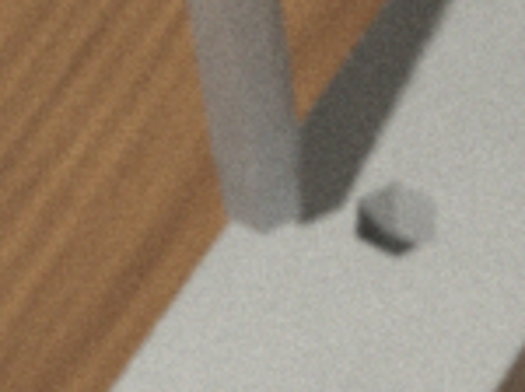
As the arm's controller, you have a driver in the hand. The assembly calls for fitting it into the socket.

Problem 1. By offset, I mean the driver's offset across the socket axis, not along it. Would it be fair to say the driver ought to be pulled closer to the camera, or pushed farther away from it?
pushed
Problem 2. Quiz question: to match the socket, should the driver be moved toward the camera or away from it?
Away from it
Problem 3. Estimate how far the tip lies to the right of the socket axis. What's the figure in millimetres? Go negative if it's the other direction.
-14
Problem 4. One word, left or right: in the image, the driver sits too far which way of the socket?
left
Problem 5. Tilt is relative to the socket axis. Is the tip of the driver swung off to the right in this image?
Yes.
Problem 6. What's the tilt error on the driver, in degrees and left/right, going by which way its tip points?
3° right
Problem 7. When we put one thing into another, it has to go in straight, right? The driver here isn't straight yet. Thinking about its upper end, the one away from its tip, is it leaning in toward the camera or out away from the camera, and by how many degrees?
In toward the camera, 4 degrees.
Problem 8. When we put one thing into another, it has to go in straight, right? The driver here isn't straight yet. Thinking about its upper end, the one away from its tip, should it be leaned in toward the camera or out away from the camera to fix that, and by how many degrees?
Out away from the camera, 4 degrees.
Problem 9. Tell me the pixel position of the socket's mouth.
[396, 219]
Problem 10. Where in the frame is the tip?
[264, 199]
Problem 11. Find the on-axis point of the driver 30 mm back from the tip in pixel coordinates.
[241, 46]
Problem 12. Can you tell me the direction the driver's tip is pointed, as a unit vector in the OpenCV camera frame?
[0.03, 0.38, 0.92]
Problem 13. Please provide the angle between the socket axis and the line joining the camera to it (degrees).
33 degrees
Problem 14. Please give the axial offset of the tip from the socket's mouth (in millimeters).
12 mm
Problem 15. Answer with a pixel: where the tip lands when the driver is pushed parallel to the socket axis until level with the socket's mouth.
[266, 261]
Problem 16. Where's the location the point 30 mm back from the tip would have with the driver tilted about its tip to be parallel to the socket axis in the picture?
[259, 27]
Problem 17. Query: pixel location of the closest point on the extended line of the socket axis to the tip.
[397, 157]
